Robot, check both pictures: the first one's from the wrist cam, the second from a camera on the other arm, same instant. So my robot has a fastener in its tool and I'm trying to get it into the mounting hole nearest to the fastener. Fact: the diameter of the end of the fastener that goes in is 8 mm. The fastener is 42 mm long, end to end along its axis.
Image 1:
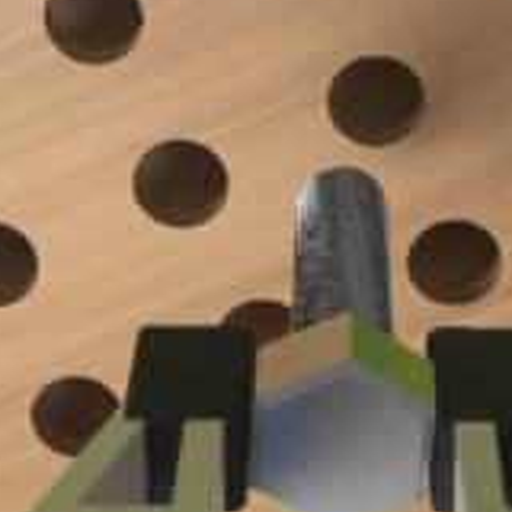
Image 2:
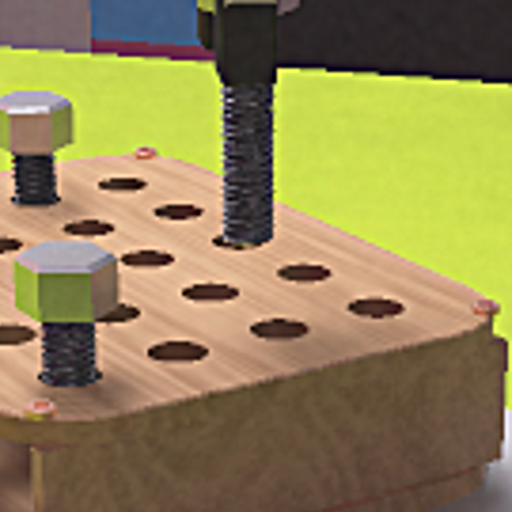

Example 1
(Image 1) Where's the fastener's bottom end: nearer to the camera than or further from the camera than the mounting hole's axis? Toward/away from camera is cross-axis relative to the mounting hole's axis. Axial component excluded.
Further

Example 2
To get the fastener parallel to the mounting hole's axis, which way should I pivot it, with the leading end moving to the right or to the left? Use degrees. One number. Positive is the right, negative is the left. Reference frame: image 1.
0.0

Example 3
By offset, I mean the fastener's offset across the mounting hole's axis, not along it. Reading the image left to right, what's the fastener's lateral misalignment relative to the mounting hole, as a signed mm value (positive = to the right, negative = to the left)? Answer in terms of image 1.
-3.1 mm

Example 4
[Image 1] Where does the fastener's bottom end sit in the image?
[342, 206]

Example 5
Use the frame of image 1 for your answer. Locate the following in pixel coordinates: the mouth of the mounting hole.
[376, 101]

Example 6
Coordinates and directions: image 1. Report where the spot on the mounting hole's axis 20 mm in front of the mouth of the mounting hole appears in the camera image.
[378, 190]

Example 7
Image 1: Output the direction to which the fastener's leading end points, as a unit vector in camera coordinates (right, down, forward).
[0.00, -0.37, 0.93]

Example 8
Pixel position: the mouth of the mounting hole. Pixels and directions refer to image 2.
[279, 329]

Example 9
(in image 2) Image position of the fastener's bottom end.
[247, 238]

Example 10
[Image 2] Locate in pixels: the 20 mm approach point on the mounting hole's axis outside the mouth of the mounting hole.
[280, 199]

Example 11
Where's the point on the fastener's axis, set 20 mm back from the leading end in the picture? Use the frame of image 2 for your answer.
[247, 104]

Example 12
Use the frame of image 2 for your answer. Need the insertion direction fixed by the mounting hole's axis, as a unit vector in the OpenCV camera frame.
[-0.01, 0.91, 0.42]

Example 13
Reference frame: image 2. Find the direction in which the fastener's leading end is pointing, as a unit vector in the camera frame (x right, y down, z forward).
[-0.01, 0.91, 0.42]

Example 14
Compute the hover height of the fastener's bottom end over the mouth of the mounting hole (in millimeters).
13.4 mm

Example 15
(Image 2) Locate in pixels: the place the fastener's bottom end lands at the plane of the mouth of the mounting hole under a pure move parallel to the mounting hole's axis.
[247, 323]

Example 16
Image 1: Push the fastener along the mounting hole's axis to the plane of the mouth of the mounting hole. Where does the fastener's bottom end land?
[342, 146]
